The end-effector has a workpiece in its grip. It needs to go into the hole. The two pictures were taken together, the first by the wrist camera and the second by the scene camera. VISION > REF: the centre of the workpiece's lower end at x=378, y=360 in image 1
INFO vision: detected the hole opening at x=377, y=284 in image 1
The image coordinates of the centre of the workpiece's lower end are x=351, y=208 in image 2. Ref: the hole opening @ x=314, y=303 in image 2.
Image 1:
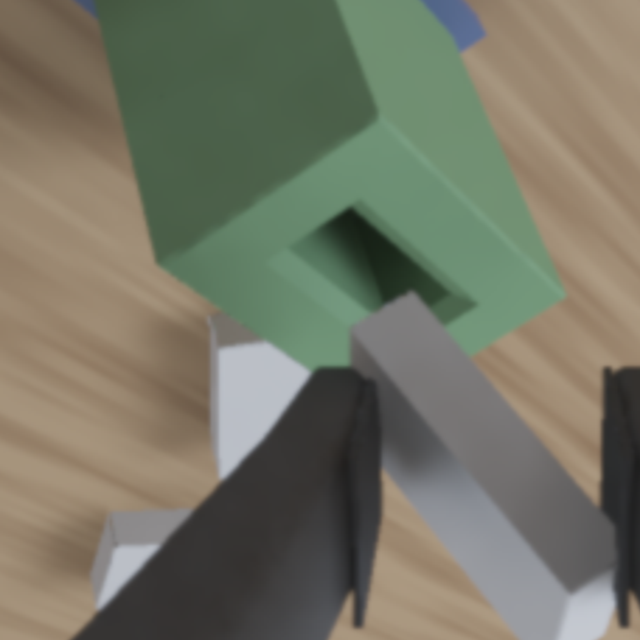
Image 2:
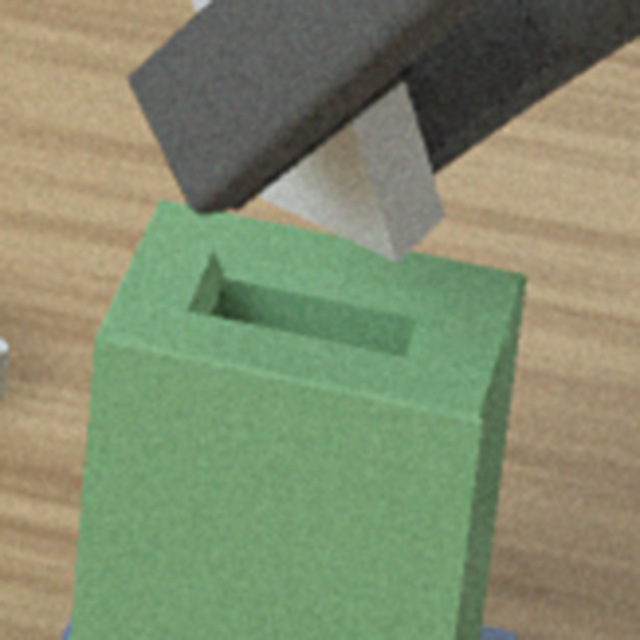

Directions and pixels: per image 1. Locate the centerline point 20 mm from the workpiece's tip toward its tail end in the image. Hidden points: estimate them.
x=513, y=524

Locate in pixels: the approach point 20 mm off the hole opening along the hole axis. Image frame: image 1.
x=435, y=450

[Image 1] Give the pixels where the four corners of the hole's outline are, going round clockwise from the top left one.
x=290, y=261, x=355, y=218, x=456, y=305, x=397, y=343

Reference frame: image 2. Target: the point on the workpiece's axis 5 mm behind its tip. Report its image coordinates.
x=338, y=167

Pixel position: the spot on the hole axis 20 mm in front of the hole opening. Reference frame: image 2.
x=335, y=114

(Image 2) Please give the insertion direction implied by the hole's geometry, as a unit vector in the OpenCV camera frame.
[-0.05, 0.91, 0.41]

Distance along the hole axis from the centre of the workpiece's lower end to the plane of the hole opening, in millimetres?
9.8 mm

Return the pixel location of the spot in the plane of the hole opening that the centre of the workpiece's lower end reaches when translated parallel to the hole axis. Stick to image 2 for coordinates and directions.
x=341, y=300

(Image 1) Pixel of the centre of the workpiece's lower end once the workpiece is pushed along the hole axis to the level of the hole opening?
x=352, y=281

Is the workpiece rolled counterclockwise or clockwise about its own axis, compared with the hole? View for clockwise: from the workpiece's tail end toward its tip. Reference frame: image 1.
Clockwise

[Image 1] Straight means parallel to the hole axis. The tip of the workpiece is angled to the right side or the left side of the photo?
It is angled to the left side.

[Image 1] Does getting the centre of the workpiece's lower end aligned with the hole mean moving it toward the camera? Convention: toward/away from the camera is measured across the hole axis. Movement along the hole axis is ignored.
No

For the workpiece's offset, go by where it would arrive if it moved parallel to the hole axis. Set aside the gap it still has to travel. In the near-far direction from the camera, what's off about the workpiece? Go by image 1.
It's too near the camera.

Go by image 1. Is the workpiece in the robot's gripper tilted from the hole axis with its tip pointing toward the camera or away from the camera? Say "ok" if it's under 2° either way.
Toward

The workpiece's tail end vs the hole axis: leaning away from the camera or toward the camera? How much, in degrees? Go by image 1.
10.8° away

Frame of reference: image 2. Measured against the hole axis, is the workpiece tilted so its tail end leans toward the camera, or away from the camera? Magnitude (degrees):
11.4° toward

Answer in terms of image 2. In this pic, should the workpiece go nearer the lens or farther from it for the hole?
Nearer

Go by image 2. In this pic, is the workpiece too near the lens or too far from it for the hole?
Too far
